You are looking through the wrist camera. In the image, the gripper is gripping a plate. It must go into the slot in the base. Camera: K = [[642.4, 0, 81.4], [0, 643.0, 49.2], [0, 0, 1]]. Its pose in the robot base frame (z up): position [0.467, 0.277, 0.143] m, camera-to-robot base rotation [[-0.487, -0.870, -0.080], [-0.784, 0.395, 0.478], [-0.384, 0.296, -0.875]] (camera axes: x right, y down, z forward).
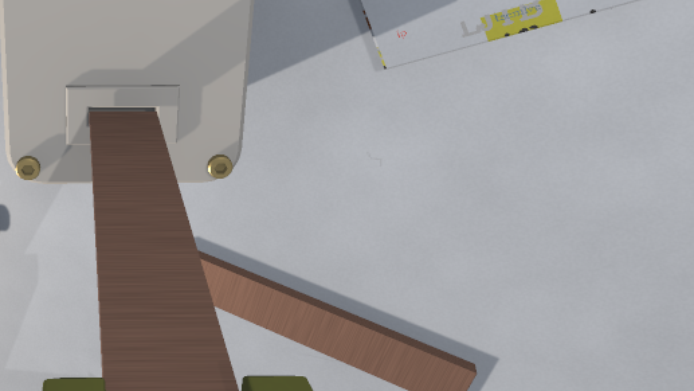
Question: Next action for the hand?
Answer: It's lined up and straight, so guide it straight in.
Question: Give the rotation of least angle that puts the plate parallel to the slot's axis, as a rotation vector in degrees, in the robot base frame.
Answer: [0, 0, 0]
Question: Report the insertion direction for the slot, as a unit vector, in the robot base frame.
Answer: [0.21, 0.33, -0.92]
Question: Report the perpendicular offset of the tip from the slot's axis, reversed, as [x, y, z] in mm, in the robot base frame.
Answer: [0.0, 0.0, 0.0]
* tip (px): (122, 118)
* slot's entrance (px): (122, 116)
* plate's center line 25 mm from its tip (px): (132, 172)
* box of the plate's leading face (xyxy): [89, 110, 156, 126]
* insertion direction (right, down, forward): [-0.01, -0.32, 0.95]
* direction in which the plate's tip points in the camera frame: [-0.01, -0.32, 0.95]
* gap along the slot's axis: 1.2 mm
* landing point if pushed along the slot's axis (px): (122, 116)
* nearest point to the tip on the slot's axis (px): (122, 118)
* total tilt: 0°
